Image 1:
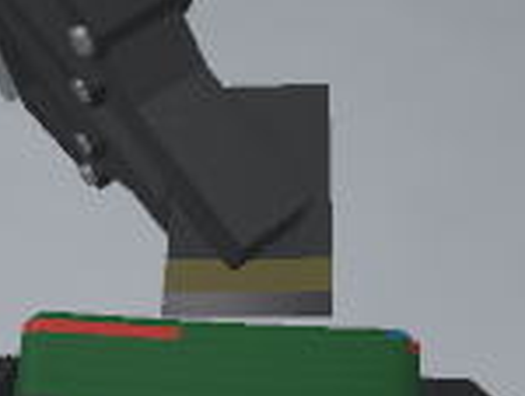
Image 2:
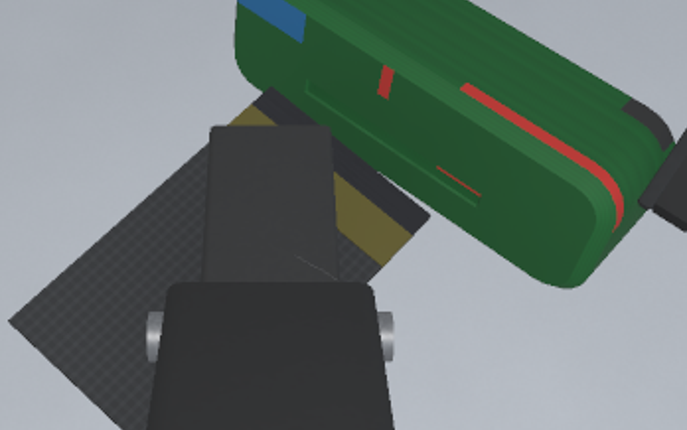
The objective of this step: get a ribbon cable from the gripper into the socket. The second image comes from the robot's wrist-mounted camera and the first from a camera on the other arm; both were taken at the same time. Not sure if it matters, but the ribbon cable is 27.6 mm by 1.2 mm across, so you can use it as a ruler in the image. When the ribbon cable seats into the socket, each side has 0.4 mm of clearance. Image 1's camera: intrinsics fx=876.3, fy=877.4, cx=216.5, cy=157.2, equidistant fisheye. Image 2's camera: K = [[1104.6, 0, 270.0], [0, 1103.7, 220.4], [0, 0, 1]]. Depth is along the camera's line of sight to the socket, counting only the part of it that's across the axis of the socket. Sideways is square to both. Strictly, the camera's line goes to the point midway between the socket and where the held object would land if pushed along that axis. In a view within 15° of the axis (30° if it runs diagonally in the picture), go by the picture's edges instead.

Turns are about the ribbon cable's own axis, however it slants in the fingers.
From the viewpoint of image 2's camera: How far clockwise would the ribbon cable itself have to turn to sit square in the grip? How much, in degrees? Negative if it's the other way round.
-14

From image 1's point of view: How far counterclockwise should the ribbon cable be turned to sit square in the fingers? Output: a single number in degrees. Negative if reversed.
-14

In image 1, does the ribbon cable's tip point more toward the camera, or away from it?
toward

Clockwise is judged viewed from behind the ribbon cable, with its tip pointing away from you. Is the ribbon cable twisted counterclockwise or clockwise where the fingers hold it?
clockwise

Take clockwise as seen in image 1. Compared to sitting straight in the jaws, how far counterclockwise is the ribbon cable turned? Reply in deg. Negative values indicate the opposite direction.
14
